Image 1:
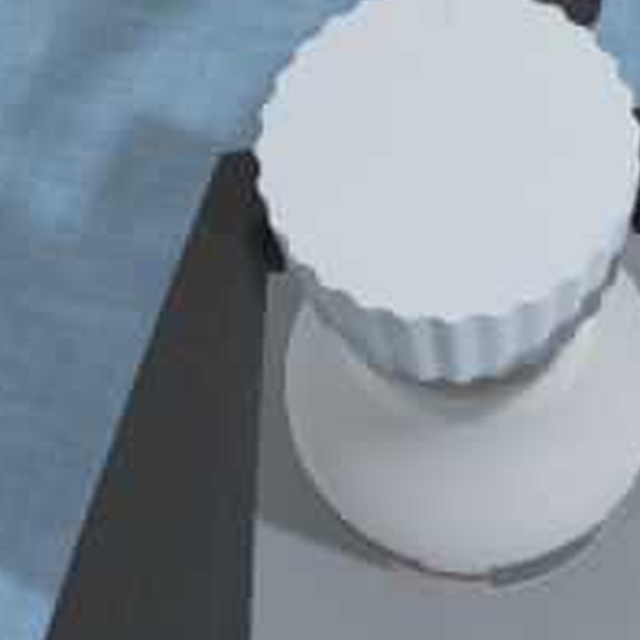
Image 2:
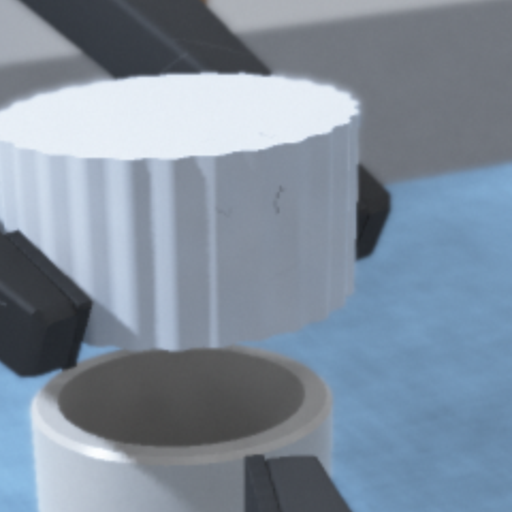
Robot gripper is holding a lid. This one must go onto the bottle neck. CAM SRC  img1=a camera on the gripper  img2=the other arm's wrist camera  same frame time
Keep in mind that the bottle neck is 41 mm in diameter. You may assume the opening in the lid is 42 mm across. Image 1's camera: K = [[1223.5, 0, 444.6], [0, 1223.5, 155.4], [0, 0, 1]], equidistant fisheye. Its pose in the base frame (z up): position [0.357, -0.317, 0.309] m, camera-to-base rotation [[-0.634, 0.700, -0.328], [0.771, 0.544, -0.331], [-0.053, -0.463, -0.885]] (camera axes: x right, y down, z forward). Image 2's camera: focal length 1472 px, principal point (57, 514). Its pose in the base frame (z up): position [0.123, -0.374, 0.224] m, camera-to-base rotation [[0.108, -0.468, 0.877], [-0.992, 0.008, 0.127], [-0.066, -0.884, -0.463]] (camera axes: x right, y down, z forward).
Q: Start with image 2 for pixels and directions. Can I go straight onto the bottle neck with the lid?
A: Yes. It's lined up and straight, so guide it straight on.
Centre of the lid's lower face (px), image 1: (456, 219)
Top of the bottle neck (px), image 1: (460, 262)
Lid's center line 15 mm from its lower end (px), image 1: (450, 168)
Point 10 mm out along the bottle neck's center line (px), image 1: (457, 235)
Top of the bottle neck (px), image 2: (180, 394)
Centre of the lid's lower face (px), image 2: (176, 286)
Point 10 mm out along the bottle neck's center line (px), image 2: (178, 324)
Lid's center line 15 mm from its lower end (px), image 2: (173, 173)
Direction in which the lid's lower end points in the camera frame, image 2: [0.07, 0.88, 0.46]
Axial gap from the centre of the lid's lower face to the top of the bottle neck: 15.3 mm
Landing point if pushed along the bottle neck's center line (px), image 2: (180, 394)
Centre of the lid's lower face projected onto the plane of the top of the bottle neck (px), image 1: (460, 263)
